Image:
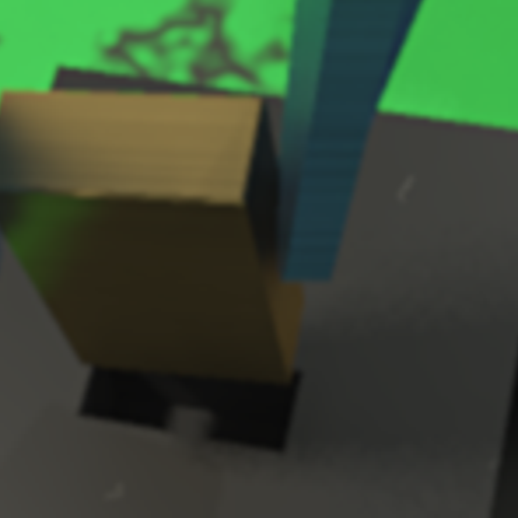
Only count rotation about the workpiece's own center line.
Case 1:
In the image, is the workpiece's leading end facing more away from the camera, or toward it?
Away

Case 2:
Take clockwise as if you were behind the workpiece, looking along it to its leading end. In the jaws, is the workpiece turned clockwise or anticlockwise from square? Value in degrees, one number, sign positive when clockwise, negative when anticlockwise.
11

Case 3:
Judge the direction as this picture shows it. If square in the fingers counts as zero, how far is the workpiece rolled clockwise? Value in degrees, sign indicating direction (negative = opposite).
11

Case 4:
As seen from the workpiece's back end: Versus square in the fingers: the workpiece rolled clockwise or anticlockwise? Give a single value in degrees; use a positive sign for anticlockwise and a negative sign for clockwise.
-11
